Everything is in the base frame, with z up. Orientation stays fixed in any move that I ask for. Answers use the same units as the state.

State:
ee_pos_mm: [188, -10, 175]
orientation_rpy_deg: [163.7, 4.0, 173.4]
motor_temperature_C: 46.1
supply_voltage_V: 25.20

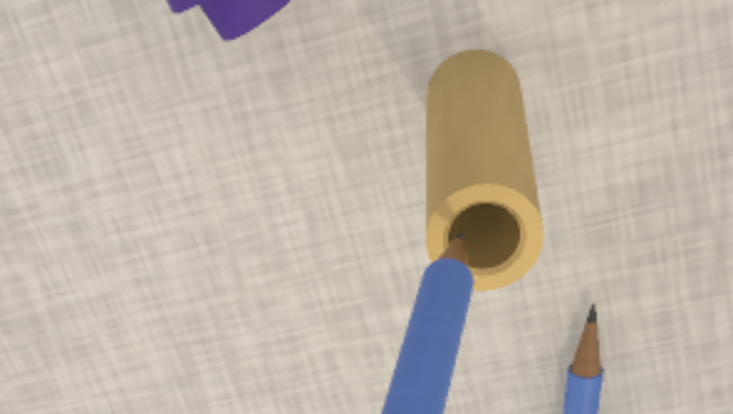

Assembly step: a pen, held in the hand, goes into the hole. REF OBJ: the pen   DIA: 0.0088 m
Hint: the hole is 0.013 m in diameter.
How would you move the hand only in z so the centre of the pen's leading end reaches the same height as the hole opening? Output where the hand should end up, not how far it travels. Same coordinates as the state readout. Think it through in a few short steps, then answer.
Now at [188, -10, 175]
Move by [0, 0, -2]
x: 188 + 0 = 188
y: -10 + 0 = -10
z: 175 - 2 = 173
So: [188, -10, 173]
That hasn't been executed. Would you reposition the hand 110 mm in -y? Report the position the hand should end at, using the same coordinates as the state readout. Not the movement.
[188, -120, 175]
